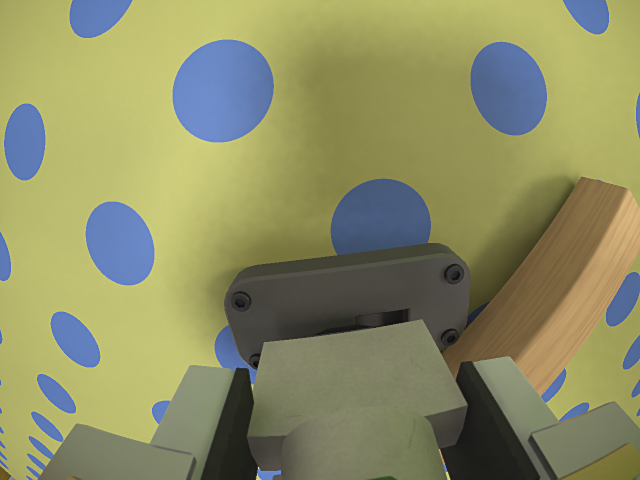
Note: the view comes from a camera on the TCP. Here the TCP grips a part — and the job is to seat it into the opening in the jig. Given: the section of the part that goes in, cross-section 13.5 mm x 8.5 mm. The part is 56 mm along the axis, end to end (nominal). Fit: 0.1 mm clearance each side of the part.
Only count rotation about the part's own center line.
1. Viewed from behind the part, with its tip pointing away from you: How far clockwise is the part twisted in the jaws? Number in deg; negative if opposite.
-9
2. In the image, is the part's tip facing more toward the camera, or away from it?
away
